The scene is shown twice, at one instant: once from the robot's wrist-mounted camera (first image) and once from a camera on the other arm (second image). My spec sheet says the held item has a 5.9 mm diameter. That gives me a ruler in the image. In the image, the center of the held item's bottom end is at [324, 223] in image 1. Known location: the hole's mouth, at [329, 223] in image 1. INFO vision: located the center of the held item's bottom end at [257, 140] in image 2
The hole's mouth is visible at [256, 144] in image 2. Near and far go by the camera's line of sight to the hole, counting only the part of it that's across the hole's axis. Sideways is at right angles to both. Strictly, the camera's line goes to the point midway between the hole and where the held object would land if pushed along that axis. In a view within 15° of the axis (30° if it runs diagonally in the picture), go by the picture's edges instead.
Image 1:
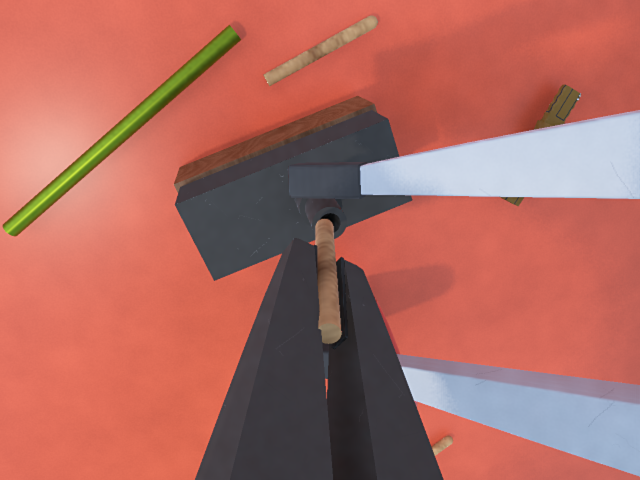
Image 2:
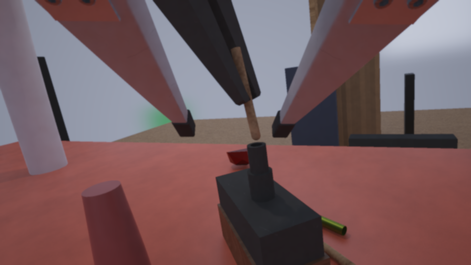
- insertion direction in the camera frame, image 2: [0.14, 0.96, 0.22]
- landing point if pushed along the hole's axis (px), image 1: [323, 221]
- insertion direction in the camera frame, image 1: [-0.17, -0.37, 0.91]
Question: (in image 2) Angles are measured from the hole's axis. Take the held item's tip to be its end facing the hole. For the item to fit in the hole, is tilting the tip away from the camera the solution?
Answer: Yes
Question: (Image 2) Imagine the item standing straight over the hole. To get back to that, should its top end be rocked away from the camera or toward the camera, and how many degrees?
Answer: Toward the camera, 8.9 degrees.
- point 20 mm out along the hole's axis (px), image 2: [252, 112]
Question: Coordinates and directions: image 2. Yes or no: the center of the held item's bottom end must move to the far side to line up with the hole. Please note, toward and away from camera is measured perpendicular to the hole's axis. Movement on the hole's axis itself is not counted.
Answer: no
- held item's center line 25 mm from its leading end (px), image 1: [325, 262]
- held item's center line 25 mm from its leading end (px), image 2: [247, 100]
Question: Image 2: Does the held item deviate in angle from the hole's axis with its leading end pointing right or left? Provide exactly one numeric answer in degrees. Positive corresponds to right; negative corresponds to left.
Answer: +5.7
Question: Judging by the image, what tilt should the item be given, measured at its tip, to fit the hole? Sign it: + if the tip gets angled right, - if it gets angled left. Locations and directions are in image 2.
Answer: -5.7°
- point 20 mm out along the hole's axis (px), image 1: [342, 246]
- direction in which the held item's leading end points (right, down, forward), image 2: [0.23, 0.97, 0.06]
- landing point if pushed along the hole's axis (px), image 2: [257, 143]
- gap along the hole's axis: 2.2 mm
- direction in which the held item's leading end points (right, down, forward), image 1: [-0.01, -0.47, 0.88]
